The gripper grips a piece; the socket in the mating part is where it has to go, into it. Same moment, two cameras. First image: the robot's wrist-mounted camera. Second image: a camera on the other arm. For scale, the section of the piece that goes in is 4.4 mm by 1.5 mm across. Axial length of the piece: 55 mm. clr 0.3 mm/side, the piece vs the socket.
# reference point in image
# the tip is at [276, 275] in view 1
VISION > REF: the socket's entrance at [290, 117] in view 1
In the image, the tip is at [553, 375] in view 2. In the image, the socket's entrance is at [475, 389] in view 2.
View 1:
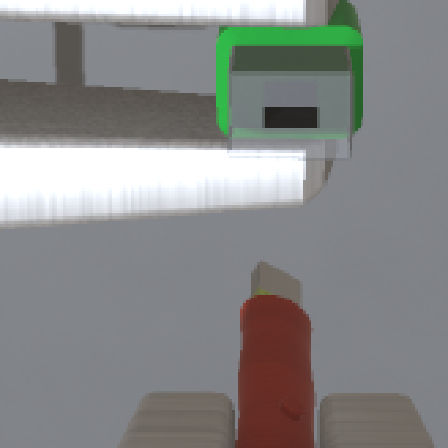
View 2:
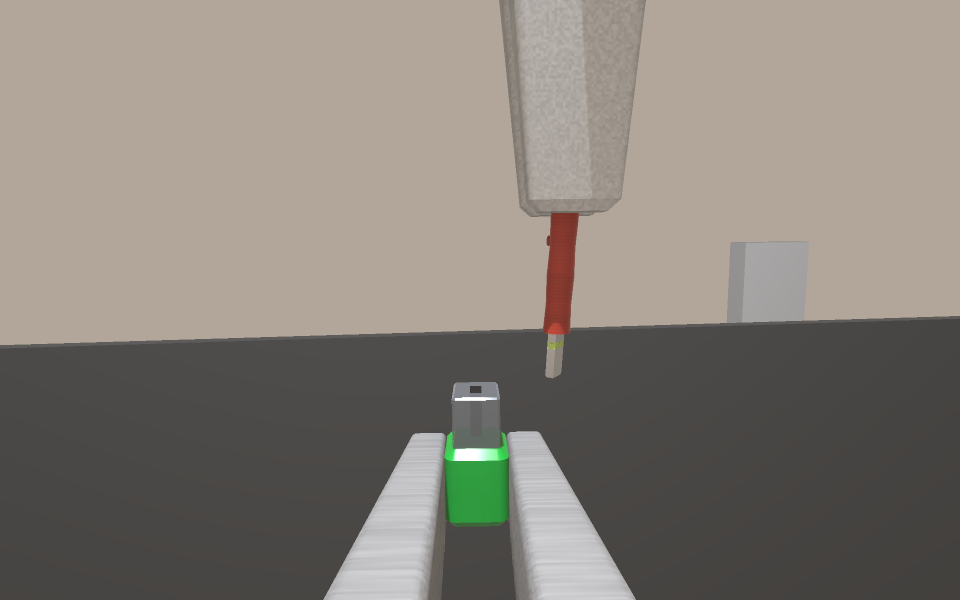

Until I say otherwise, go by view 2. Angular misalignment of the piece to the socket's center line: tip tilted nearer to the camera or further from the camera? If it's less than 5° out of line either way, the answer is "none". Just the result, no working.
none
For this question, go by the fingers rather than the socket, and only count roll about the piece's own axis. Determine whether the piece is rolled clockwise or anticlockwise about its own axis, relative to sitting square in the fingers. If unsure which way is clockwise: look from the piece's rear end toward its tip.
clockwise
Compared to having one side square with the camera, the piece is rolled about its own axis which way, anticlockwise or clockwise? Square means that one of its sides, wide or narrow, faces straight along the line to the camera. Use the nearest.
clockwise
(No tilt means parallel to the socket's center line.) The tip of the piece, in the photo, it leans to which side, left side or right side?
left
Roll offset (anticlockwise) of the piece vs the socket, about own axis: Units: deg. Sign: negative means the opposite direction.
-29
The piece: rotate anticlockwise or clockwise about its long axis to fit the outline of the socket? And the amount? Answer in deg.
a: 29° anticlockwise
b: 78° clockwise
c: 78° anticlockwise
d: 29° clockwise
a
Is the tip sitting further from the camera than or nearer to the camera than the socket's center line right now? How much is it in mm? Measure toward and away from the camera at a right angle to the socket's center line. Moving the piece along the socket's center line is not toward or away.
0 mm
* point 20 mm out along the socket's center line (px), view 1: [292, 197]
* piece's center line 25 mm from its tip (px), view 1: [276, 435]
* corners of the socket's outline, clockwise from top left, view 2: [470, 386], [481, 385], [481, 393], [470, 393]
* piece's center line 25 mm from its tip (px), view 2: [563, 240]
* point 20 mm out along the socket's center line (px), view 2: [474, 283]
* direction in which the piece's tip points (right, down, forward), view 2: [-0.06, 0.99, 0.10]
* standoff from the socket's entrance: 3 mm
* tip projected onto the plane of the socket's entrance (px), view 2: [553, 390]
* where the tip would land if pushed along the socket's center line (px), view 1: [276, 263]
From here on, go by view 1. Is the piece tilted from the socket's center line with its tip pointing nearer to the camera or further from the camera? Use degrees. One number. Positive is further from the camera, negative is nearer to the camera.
-4
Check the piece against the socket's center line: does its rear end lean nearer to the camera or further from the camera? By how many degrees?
further, 4°
